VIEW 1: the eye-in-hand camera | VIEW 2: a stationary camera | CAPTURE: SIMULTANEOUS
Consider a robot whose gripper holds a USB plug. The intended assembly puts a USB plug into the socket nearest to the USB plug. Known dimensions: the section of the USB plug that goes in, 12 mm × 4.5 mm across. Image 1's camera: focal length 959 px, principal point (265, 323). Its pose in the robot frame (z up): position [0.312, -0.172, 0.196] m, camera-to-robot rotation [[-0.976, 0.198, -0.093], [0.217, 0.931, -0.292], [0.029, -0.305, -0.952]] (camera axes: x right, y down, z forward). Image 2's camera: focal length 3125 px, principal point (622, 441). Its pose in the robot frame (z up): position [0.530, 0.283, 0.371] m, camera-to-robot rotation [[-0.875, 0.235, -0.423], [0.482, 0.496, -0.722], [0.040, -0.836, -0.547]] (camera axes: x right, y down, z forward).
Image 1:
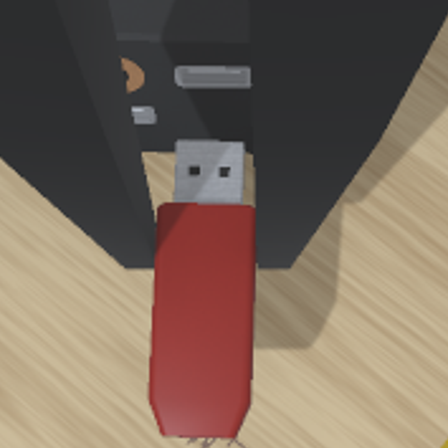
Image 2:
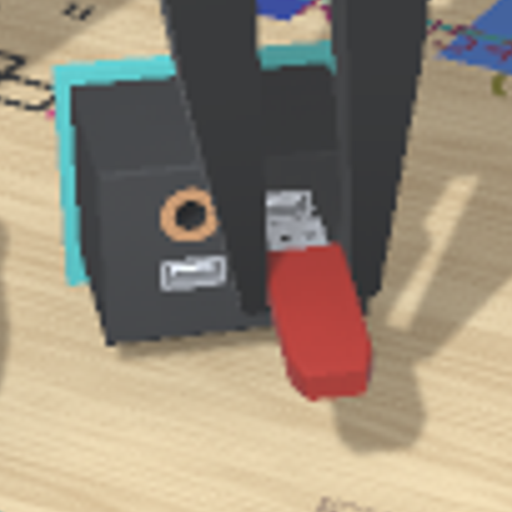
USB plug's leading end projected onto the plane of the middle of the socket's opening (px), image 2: (278, 192)
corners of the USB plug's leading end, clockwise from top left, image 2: (264, 223), (320, 216), (320, 233), (264, 239)
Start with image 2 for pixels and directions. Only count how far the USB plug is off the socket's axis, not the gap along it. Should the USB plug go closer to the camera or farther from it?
Farther
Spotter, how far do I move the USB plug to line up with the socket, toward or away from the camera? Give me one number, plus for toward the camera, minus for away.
-3.3 mm
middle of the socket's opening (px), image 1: (214, 76)
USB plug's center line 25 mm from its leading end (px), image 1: (205, 282)
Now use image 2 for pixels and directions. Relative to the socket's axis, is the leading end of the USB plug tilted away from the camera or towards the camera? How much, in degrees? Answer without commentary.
8.0° towards
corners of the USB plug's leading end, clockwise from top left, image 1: (176, 139), (244, 141), (245, 149), (178, 148)
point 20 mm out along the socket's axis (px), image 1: (212, 173)
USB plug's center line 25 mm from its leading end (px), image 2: (313, 302)
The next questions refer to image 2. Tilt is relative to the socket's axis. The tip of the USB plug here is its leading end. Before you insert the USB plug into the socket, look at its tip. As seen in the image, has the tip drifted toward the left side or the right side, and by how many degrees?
The right side, 4.2 degrees
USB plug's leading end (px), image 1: (211, 144)
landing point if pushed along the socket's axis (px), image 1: (212, 66)
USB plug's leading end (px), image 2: (292, 228)
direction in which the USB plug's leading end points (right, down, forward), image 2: [-0.25, -0.66, 0.71]
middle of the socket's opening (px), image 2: (279, 206)
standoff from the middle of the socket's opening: 16.0 mm
